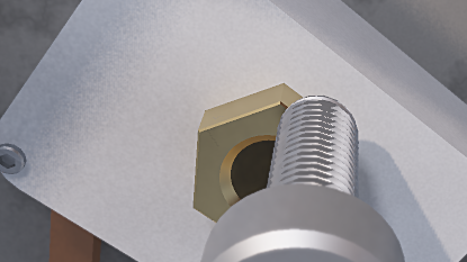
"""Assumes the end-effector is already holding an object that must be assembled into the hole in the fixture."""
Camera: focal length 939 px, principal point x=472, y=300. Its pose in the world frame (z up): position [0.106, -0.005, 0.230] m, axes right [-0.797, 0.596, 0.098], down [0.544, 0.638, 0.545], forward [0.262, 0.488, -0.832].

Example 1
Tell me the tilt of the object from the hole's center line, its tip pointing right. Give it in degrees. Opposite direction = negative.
0
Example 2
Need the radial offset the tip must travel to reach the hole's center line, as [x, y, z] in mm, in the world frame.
[15.9, 3.1, 0.0]
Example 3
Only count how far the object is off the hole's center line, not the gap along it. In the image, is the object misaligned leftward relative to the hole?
No
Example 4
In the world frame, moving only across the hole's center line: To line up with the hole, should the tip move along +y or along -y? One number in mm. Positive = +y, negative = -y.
3
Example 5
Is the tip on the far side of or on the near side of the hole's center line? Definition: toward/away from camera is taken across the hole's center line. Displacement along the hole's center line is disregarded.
Near side
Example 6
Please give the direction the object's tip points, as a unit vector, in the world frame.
[0.00, -0.01, -1.00]
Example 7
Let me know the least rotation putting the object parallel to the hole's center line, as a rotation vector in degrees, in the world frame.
[0, 0, 0]
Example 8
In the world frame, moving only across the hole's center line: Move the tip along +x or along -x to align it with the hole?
+x
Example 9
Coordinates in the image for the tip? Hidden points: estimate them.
x=318, y=131
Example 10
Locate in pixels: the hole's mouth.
x=271, y=182
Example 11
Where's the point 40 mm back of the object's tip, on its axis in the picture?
x=309, y=229
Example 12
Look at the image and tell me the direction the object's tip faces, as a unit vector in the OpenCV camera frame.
[-0.10, -0.55, 0.83]
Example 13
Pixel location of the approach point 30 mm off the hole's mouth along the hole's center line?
x=257, y=255
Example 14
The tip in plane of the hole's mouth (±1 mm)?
No
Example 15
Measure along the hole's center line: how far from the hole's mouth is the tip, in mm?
3 mm
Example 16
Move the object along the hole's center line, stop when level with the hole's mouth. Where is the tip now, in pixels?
x=319, y=125
